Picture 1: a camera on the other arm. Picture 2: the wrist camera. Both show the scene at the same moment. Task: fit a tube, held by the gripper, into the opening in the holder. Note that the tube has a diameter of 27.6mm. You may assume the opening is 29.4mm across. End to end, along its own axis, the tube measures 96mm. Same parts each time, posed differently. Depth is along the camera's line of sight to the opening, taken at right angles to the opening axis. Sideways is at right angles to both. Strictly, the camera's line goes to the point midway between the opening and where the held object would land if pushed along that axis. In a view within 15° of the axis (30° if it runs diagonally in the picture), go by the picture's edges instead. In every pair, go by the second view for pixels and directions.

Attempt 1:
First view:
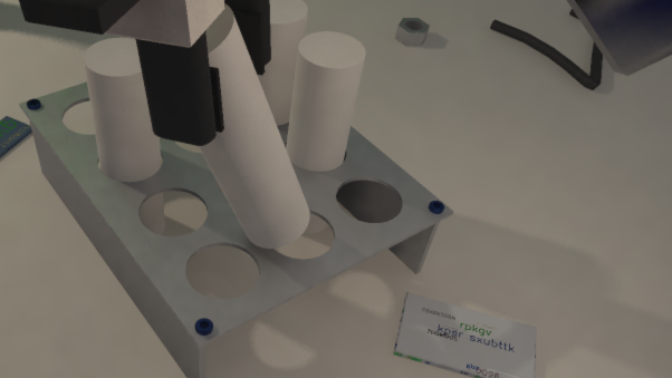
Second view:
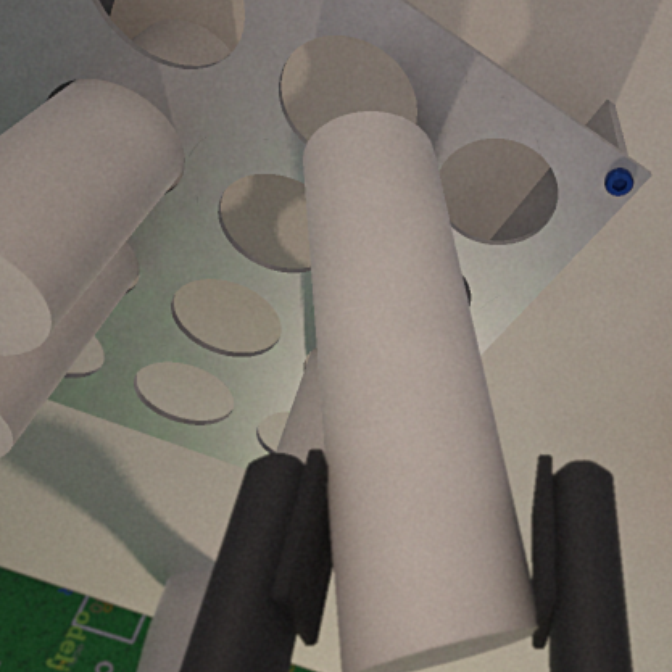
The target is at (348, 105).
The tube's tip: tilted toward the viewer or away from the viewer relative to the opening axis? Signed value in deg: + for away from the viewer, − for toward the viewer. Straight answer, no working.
-8

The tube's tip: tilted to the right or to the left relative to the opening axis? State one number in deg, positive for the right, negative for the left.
-20

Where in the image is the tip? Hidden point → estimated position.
(370, 158)

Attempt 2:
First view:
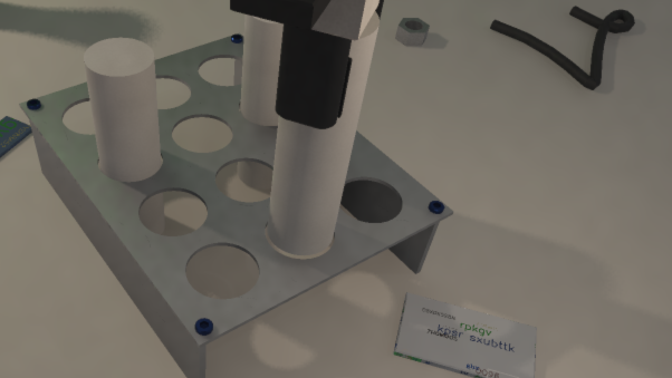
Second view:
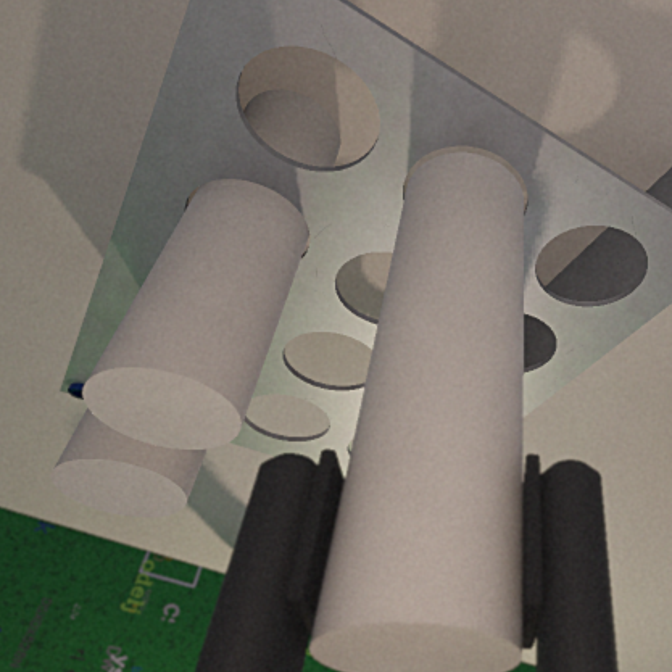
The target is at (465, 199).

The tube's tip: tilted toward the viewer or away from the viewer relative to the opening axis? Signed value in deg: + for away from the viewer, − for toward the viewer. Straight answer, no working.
0

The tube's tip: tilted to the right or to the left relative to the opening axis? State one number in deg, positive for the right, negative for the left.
0

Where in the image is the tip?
(465, 200)

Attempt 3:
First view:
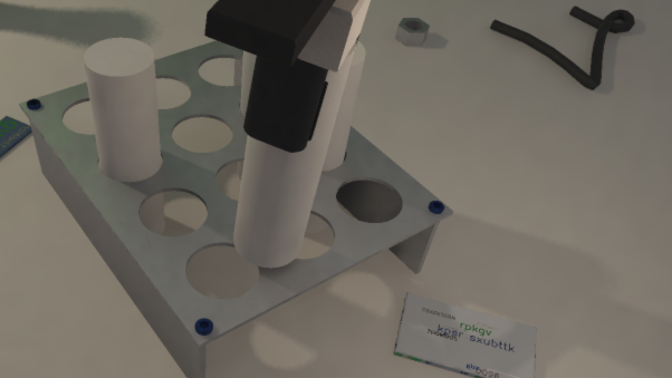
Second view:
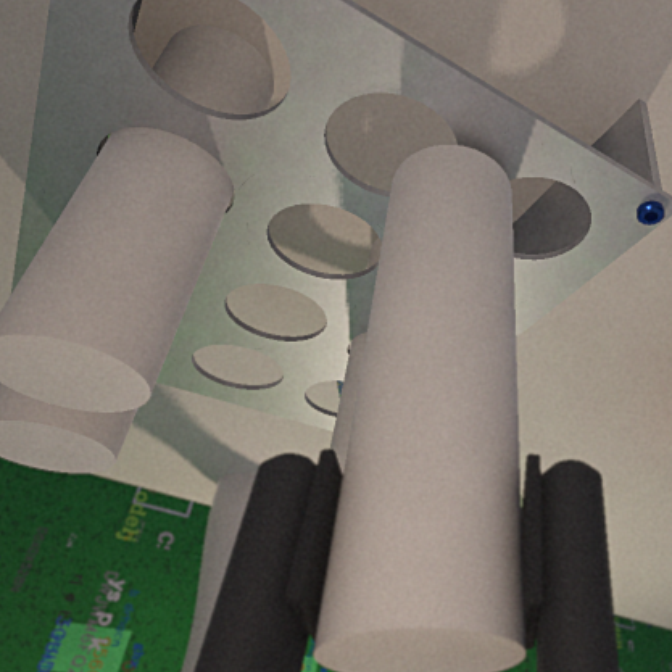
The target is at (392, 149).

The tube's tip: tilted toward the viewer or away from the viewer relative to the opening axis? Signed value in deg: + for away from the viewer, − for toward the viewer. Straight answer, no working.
5

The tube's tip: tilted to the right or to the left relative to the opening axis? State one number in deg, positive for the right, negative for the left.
-1

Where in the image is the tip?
(452, 192)

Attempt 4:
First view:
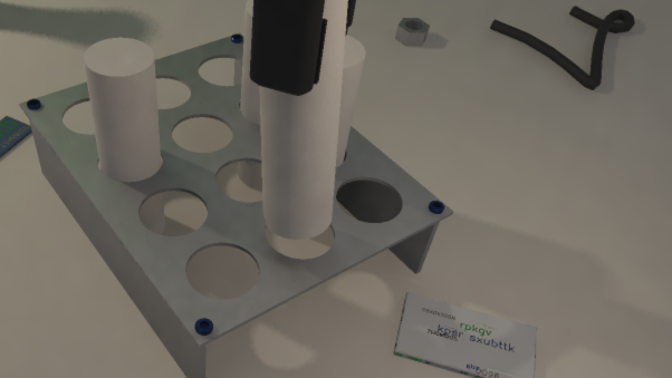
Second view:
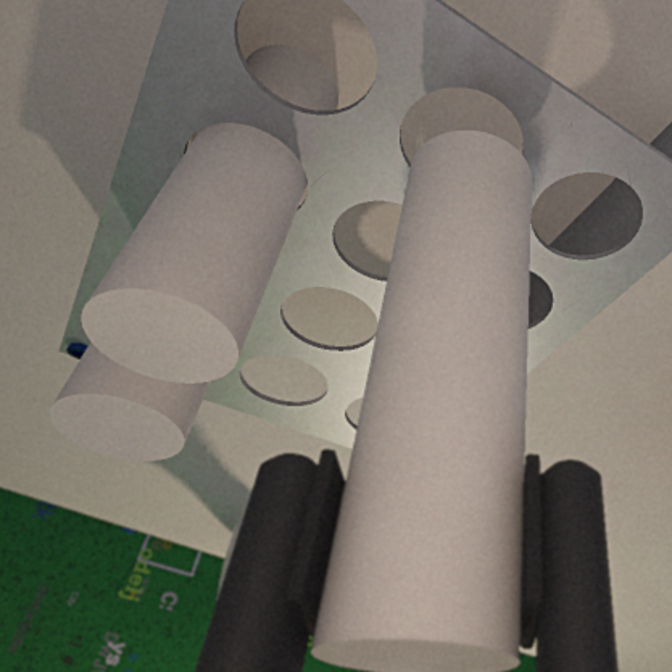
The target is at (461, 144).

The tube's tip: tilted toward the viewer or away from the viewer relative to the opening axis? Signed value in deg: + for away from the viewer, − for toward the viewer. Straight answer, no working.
-6

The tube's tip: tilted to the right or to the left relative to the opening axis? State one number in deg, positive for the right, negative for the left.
0

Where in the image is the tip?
(471, 177)
